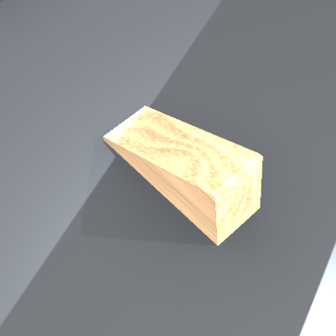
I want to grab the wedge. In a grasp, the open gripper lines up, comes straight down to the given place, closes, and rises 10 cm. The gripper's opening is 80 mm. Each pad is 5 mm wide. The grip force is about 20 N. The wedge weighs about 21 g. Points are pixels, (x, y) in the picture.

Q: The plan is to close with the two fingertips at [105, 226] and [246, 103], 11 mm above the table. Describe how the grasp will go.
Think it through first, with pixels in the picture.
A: Way in: clear.
The fingers overlap it by 12 mm from their tips.
Width at the pads: 23 mm
Once gripped, the pads press on it head-on.
Weight: about 21 g
Center of mass: [194, 170], 8 mm horizontally from the middle of where it's gripped
The pads can hold that.
Answer: It's held firmly, and lifts cleanly.
